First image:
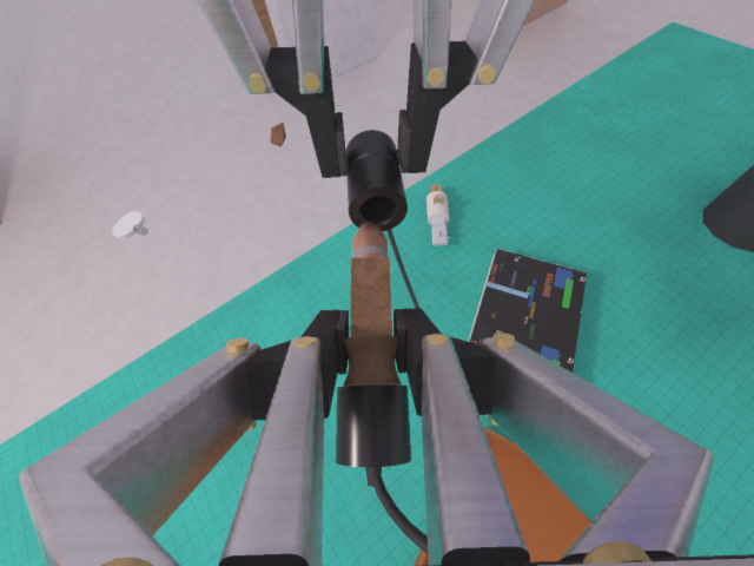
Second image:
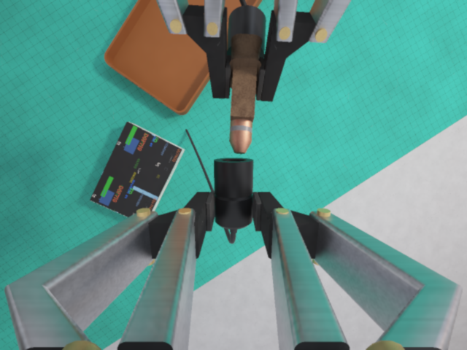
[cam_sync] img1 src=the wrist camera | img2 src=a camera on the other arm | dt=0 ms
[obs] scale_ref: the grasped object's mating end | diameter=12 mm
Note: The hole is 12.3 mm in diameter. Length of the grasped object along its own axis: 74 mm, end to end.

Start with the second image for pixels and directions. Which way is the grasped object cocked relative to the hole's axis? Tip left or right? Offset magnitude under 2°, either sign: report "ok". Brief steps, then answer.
Tip at [239, 153]
50 mm back along its center line: [244, 63]
If it were straight, that would be at [240, 50]
The difference has a component of 5.2 px right
At about 1.93 px/mm, that's 5.2 / 1.93 = 2.7 mm
Its back end leans asin(2.7 / 50) = 3° that way, so its tip points left
Answer: Left
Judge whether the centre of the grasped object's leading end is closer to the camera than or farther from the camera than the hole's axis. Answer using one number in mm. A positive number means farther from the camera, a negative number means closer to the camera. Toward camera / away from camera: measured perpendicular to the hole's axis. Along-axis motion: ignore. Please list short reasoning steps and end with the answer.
The second image: tip at [239, 153], hole at [233, 159]
The first image: tip at [369, 225], hole at [378, 211]
Let g be the gap along the axis, d the offset away from the second image's camera, and s the offset to the right in the second image
s ≈ 3.2 mm
In the second image it looks 3.7 mm out along the axis: 0.99 g + 0.12 d = 3.7
In the first image it looks 4.5 mm out along the axis: 0.68 g + 0.73 d - 0.08 s = 4.5
Solving: g = 3.3 mm, d = 3.4 mm
Answer: 3.4
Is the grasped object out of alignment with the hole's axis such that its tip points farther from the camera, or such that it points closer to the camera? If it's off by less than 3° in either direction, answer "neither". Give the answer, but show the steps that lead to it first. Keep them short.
If it were straight, the grasped object would be seen about 85° from end-on
It's seen about 100° from end-on
Its back end leans 100 - 85 = 15° farther from the camera, so its tip points closer to the camera
Answer: Closer
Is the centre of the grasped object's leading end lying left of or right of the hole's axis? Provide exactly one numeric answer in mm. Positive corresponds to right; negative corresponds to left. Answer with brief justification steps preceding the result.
Tip at [239, 153], hole at [233, 159]
Gap along the axis ≈ 3.3 mm
Pushed straight in, it lands at [239, 159]
Its miss has a component of 6.1 px right
Scale that way ≈ 1.89 px/mm
Offset = 6.1 / 1.89 = 3.2 mm
Answer: 3.2
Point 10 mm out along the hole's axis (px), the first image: [380, 232]
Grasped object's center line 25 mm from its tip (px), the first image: [370, 293]
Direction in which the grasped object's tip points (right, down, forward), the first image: [-0.02, -0.94, 0.34]
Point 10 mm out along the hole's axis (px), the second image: [233, 140]
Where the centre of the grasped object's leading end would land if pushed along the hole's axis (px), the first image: [369, 219]
